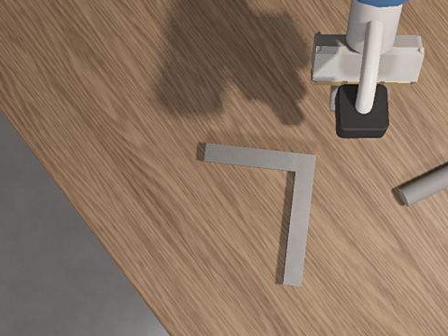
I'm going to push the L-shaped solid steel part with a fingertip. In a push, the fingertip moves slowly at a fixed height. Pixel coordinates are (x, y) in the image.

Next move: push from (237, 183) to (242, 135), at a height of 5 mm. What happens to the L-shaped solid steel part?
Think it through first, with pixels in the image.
In the image, it goes mostly up.
The center of mass is at (279, 194).
The push's line passes left of the center of mass.
Pushing up, left of the center of mass, turns it clockwise.
Answer: It slides, and turns clockwise by about 25° (seen from above).
